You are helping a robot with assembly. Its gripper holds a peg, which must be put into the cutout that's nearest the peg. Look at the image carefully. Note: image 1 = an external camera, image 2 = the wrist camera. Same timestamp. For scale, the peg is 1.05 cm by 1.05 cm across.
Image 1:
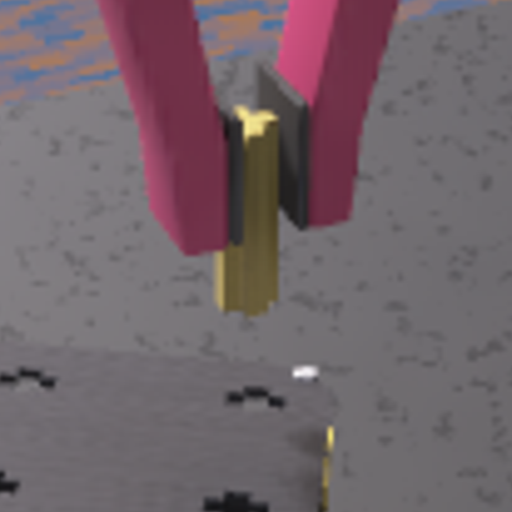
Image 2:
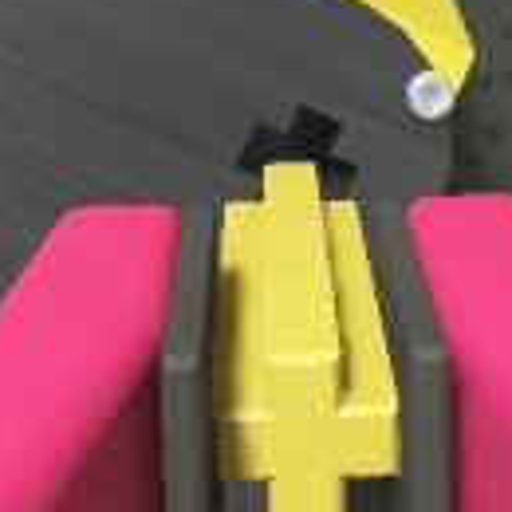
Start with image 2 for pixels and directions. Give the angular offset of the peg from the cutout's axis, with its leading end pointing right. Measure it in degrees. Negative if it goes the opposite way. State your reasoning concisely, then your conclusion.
Leading end at [290, 225]
30 mm back along its center line: [301, 388]
If it were straight, that would be at [357, 324]
The difference has a component of 55.0 px left
At about 16.27 px/mm, that's 55.0 / 16.27 = 3.4 mm
Its back end leans asin(3.4 / 30) = 7° that way, so its leading end points right
So: 7

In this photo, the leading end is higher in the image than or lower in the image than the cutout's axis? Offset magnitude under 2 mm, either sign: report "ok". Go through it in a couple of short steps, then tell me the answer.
Leading end at [290, 225], cutout at [299, 169]
Gap along the axis ≈ 20.5 mm
Pushed straight in, it lands at [261, 182]
Its miss has a component of 12.2 px down in the image
Scale that way ≈ 10.46 px/mm
Offset = 12.2 / 10.46 = 1.2 mm
So: ok

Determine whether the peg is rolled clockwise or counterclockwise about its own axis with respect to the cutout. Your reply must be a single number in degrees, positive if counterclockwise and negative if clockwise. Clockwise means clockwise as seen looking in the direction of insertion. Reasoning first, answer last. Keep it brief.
Across its leading end, its midline runs from [231, 227] to [349, 223]
Matched to the cutout, that would run from [237, 200] to [343, 249]
So it's rolled about 27° counterclockwise
So: 27

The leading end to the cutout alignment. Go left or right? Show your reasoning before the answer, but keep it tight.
Leading end at [290, 225], cutout at [299, 169]
Gap along the axis ≈ 20.5 mm
Pushed straight in, it lands at [261, 182]
Its miss has a component of 37.6 px left
Scale that way ≈ 10.3 px/mm
Offset = 37.6 / 10.3 = 3.7 mm
So: right

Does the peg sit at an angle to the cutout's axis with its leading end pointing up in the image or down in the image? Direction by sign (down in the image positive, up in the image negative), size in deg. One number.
-7

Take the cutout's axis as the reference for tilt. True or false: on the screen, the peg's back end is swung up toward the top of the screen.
False

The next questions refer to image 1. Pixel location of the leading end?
[246, 303]

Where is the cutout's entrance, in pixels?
[256, 400]

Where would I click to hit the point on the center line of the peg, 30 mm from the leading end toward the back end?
[246, 158]

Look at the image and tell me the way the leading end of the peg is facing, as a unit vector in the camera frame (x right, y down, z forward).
[0.06, 0.80, 0.59]

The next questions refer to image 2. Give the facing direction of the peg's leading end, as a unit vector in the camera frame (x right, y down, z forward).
[-0.01, -0.09, 1.00]

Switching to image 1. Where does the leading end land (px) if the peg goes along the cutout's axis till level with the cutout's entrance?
[240, 404]
